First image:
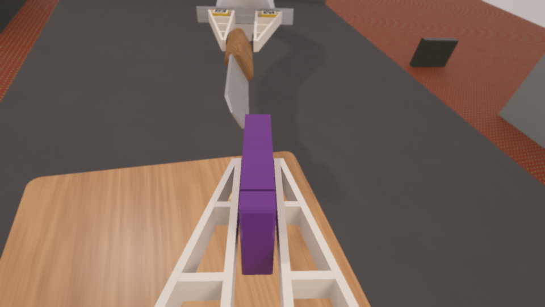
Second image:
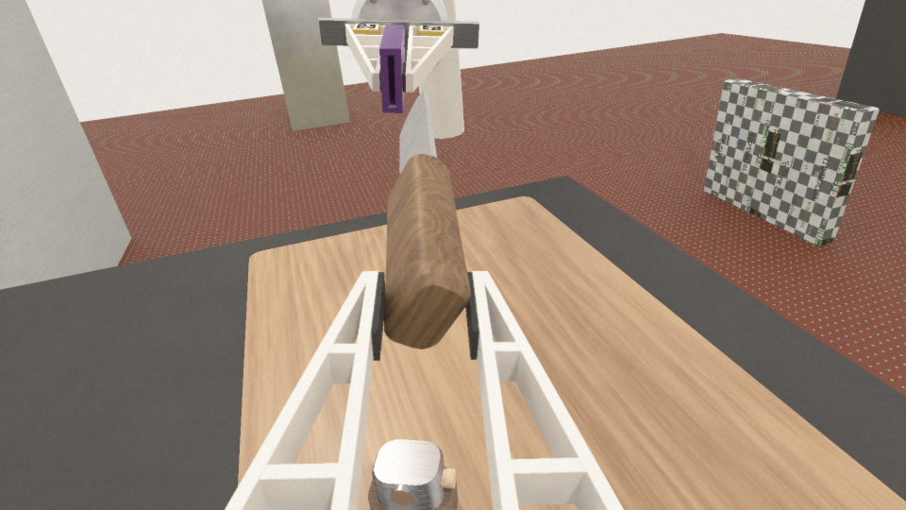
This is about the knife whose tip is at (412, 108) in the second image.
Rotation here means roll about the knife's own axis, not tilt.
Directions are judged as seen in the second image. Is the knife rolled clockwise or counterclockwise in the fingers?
clockwise

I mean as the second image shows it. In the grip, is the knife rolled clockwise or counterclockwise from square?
clockwise

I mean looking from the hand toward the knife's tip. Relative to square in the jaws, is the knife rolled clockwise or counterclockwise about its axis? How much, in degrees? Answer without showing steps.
27.9° clockwise
